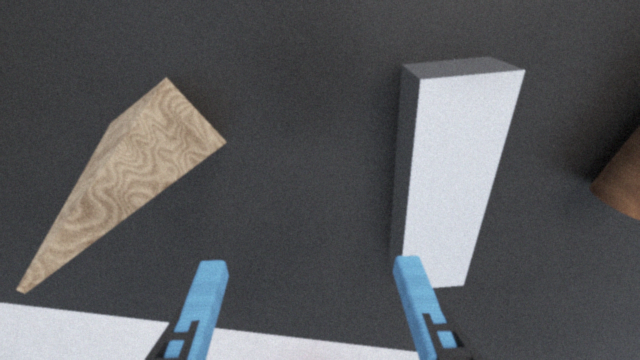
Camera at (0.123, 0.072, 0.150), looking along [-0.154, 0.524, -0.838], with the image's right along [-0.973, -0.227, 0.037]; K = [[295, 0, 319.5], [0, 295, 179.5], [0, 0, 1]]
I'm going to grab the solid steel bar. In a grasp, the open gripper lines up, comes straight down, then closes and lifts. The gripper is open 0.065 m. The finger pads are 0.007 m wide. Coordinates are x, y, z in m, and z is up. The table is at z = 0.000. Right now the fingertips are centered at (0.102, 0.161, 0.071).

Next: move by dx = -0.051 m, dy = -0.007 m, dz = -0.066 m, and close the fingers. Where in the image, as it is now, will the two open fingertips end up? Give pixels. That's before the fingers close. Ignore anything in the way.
(341, 181) and (450, 179)

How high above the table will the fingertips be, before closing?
0.005 m

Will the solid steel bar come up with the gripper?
No

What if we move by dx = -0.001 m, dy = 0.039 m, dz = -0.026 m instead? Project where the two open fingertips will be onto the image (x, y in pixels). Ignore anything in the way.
(234, 278) and (357, 274)

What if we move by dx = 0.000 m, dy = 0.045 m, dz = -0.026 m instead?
(233, 285) and (352, 282)

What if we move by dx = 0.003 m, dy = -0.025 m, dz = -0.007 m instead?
(228, 207) and (406, 204)

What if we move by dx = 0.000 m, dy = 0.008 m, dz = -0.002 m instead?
(227, 277) and (386, 273)

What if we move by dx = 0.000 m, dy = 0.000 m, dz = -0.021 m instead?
(237, 231) and (382, 228)

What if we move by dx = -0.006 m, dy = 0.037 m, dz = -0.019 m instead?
(242, 288) and (369, 284)

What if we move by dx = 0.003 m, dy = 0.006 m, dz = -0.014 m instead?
(226, 251) and (375, 248)
